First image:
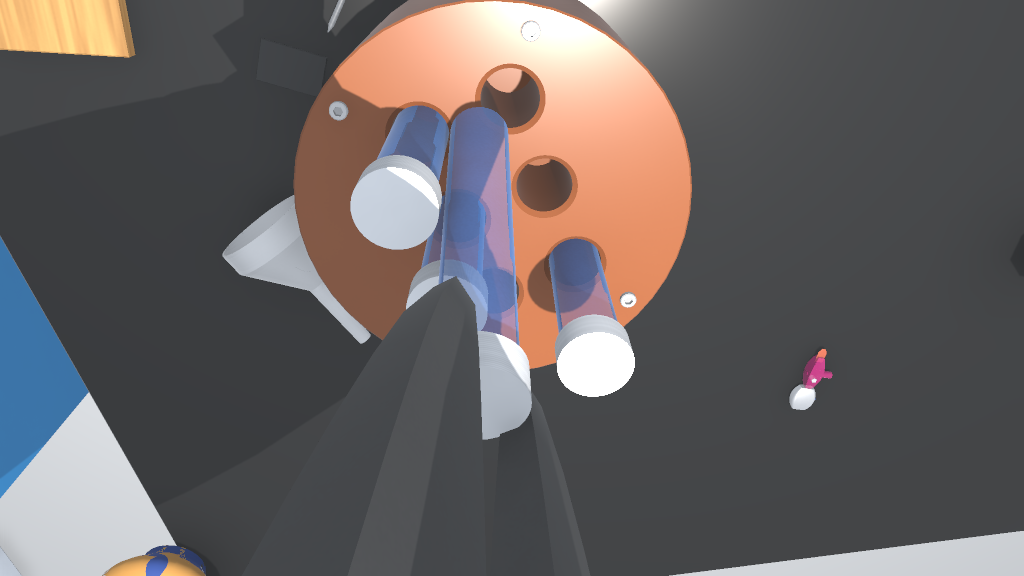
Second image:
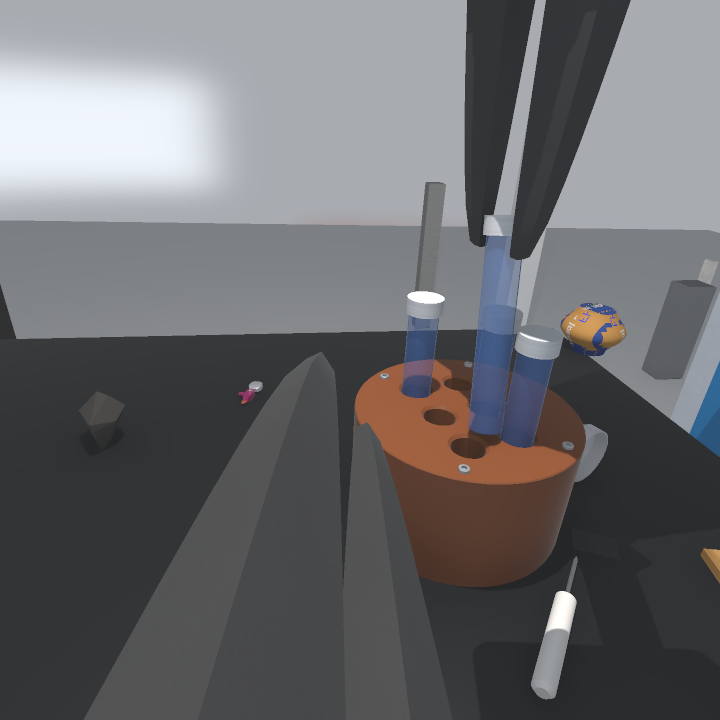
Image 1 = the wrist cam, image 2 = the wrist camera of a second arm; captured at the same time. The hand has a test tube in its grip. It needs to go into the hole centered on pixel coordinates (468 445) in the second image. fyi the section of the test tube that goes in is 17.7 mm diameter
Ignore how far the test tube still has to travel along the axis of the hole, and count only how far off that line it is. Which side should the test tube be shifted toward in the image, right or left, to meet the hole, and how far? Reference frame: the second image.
Left, 6.7 mm
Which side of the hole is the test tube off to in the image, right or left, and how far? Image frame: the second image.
Right, 6.7 mm
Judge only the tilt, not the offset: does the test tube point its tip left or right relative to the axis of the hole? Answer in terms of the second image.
Right
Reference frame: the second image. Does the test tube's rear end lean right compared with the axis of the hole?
No
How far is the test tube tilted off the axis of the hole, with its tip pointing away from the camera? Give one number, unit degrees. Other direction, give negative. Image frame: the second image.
-10.5
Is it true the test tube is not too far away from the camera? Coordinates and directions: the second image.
No
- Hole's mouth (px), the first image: [510, 99]
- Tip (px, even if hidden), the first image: [479, 132]
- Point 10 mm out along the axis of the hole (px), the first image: [510, 108]
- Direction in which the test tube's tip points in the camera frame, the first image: [-0.03, -0.64, 0.77]
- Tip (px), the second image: [484, 429]
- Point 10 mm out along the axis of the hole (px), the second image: [471, 429]
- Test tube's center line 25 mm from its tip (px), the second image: [489, 384]
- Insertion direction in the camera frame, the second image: [-0.04, 0.89, 0.44]
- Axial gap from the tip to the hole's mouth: 5.0 mm
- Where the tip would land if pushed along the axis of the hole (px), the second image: [483, 436]
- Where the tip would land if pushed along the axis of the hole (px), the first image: [479, 127]
